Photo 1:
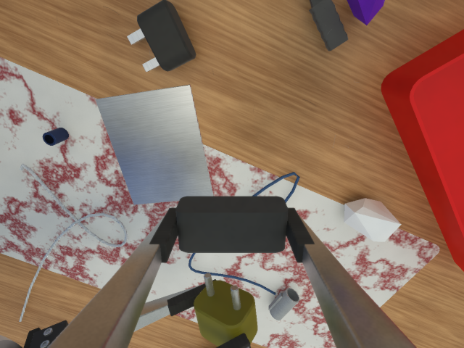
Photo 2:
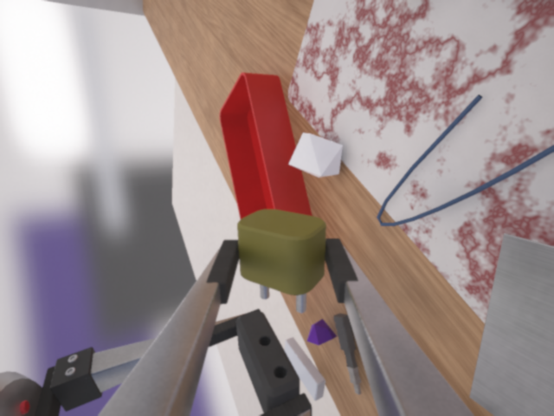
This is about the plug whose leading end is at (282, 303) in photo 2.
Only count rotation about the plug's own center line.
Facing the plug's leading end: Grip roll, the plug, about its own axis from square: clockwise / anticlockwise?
Anticlockwise
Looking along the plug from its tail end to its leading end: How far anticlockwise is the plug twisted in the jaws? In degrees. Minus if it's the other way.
-31
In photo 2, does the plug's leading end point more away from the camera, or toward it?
Away
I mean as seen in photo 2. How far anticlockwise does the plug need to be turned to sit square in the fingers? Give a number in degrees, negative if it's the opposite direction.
31
